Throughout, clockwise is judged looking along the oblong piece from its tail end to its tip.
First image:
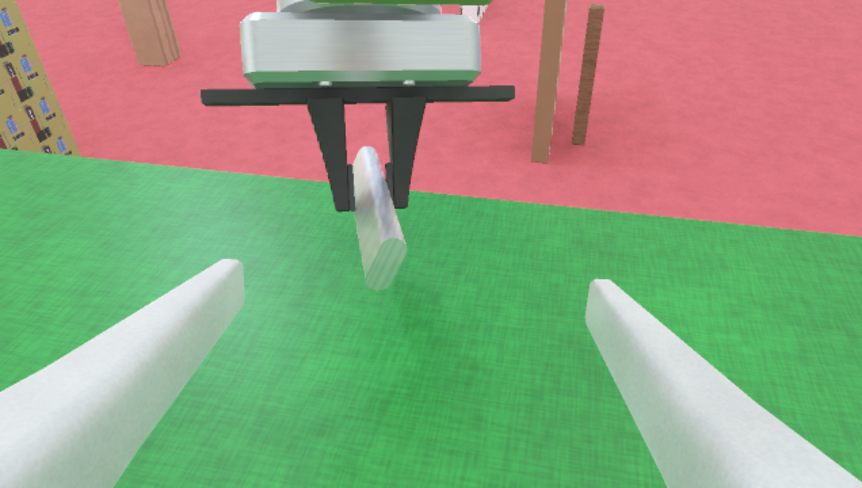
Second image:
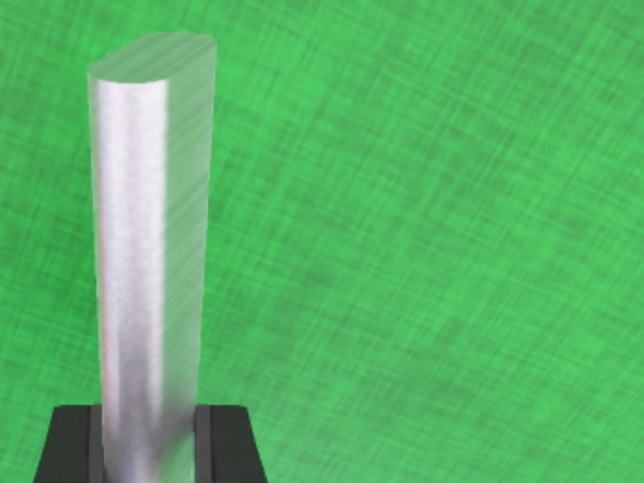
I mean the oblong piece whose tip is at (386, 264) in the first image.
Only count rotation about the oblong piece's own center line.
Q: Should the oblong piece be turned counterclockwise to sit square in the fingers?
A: No
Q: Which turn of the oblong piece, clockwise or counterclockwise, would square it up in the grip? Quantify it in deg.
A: Clockwise, 25.2°
